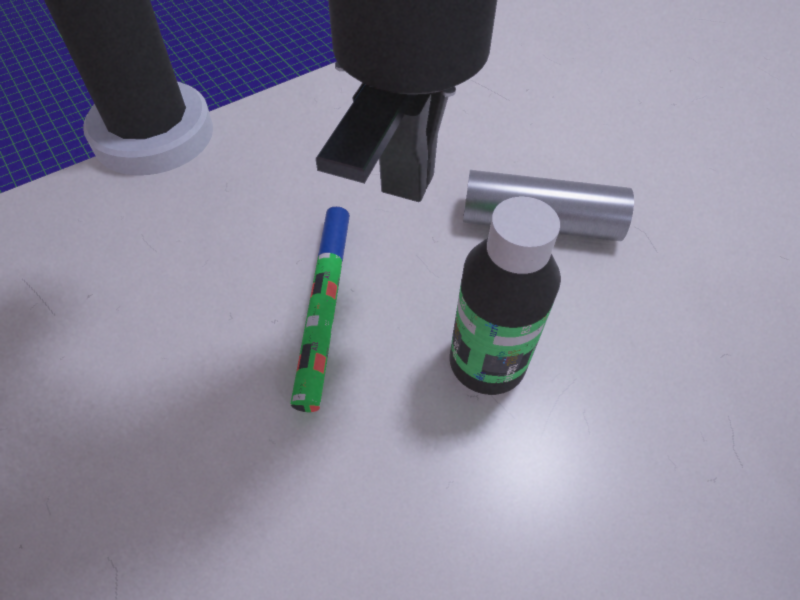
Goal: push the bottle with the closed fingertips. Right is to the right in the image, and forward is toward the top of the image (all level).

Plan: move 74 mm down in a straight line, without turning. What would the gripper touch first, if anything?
Nothing
